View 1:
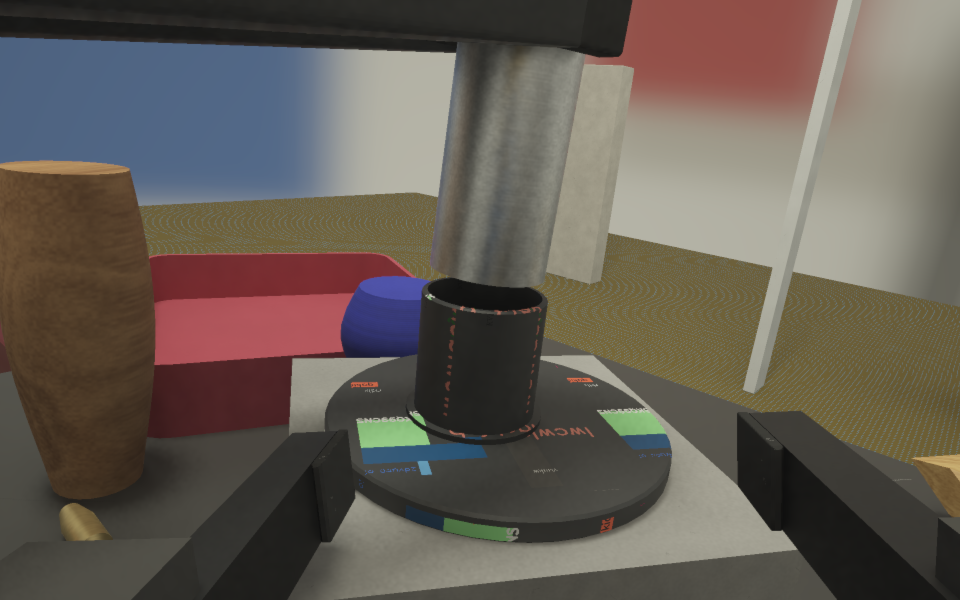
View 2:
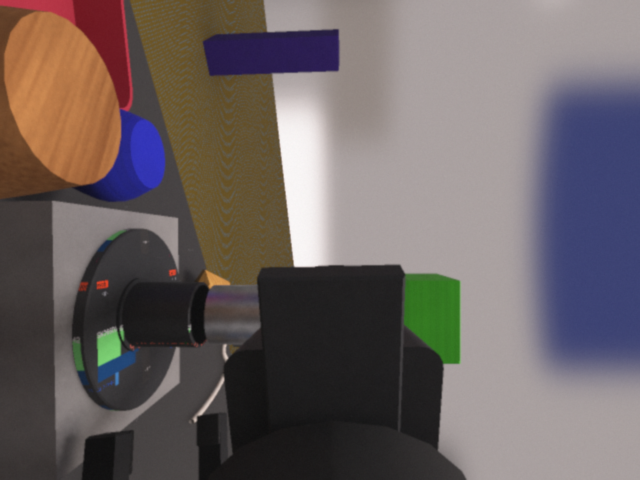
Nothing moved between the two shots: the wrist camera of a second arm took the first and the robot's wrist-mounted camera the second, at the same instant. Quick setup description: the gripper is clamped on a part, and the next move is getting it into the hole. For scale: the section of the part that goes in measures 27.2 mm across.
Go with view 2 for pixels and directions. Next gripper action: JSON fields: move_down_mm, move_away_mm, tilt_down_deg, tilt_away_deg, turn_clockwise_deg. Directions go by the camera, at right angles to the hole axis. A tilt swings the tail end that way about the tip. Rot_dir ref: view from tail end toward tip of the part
{"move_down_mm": -0.1, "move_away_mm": 0.0, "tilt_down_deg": 0, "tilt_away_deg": -3, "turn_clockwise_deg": 0}

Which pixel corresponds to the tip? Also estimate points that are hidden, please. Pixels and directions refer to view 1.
[487, 270]

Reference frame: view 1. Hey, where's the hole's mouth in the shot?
[485, 292]

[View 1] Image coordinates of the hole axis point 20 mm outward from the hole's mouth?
[493, 208]

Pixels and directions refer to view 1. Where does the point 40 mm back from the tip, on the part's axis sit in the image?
[514, 92]

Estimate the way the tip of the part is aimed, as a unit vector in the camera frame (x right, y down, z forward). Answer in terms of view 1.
[-0.14, 0.95, 0.29]

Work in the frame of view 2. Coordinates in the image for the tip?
[213, 314]

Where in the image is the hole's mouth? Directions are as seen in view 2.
[202, 314]

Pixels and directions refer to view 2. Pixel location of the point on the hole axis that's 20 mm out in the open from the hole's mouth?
[244, 314]

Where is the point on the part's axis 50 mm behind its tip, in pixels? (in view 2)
[321, 314]

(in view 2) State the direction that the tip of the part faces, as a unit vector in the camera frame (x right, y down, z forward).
[-1.00, 0.00, 0.01]

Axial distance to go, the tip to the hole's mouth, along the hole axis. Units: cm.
0.55 cm

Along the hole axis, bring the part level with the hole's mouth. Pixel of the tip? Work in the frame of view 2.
[202, 314]

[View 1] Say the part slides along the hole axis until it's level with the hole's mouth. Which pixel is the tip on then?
[484, 292]

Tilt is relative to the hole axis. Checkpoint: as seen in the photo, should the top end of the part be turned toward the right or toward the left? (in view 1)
left

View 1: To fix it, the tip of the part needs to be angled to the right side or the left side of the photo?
It needs to be angled to the right side.
